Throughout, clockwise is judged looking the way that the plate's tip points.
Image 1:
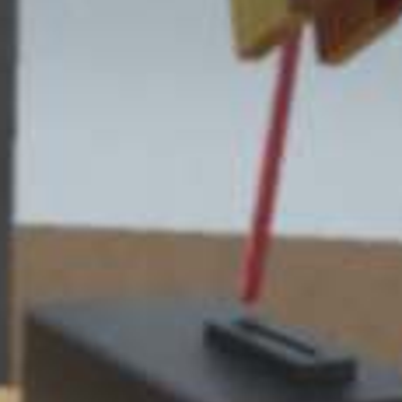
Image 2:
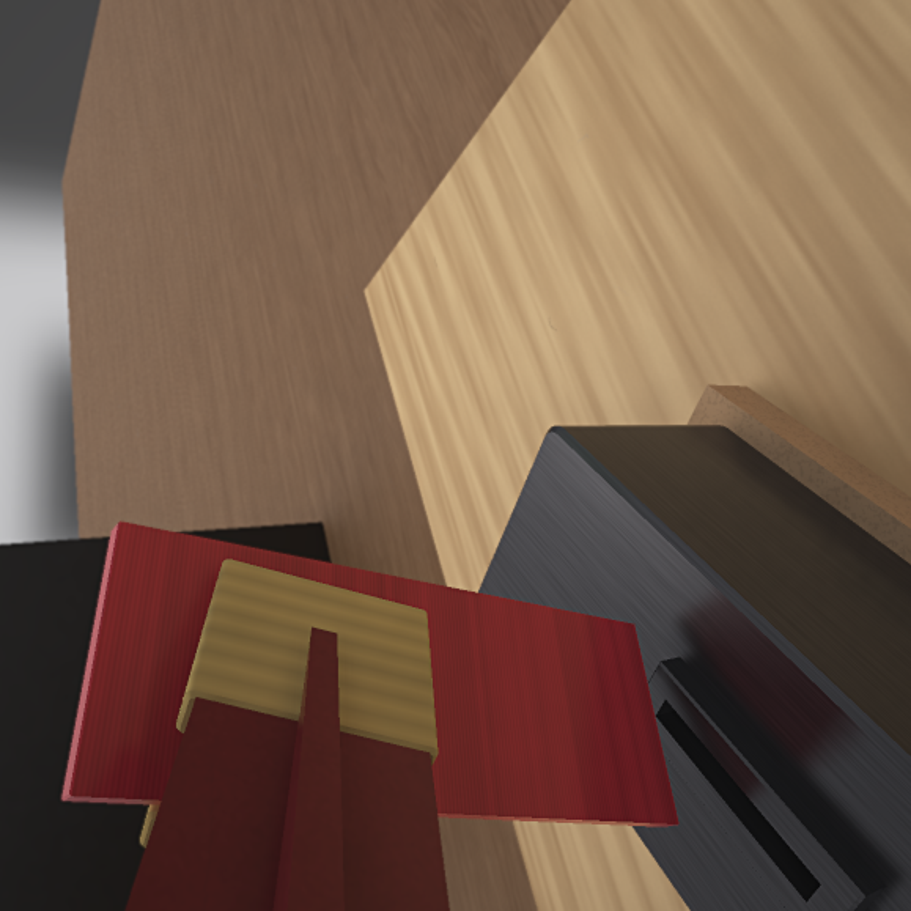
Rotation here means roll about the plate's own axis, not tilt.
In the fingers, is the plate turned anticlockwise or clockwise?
clockwise
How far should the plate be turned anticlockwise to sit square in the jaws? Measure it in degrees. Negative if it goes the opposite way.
27.8
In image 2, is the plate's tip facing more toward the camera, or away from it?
away
